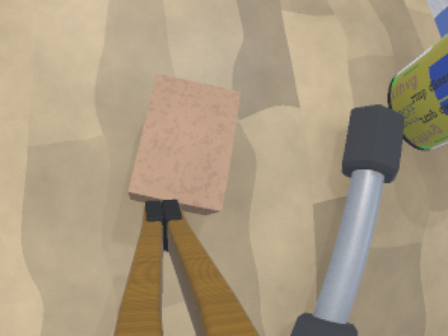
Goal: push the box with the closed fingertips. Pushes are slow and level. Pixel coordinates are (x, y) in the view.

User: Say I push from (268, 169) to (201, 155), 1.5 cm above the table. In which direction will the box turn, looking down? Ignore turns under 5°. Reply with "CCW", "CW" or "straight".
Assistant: straight
